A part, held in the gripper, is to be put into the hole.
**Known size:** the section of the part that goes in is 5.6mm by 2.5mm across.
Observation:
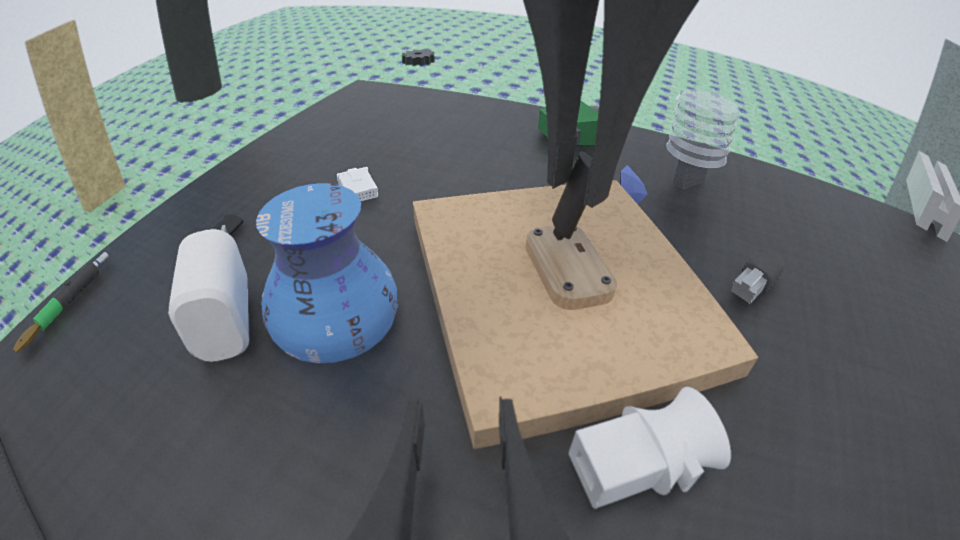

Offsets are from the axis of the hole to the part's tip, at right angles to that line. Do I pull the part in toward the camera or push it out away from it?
Pull it in toward the camera, 1.2 mm.
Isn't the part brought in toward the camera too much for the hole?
No
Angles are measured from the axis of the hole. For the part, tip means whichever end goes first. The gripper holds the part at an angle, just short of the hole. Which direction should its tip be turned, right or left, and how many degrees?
Right, 13 degrees
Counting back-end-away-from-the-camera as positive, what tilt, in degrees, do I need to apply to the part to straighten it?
2 degrees
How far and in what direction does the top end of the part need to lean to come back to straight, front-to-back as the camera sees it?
2° away from the camera
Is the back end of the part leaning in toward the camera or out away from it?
toward
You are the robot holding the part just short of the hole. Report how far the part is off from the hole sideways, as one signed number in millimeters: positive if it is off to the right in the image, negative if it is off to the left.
-10.2 mm
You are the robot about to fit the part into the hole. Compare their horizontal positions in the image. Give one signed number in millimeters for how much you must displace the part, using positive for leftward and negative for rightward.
-10.2 mm
